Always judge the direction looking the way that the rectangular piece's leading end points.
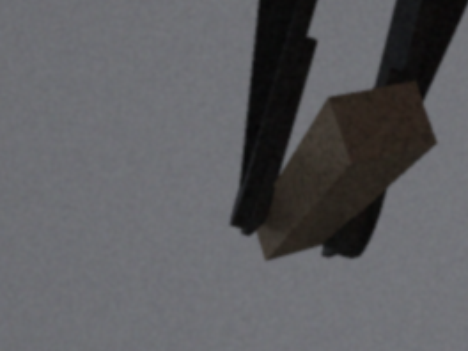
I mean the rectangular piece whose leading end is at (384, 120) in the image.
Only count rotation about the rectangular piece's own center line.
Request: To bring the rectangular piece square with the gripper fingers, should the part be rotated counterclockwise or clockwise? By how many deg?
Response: counterclockwise, 31°
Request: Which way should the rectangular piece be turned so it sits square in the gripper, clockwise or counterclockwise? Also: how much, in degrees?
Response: counterclockwise, 31°
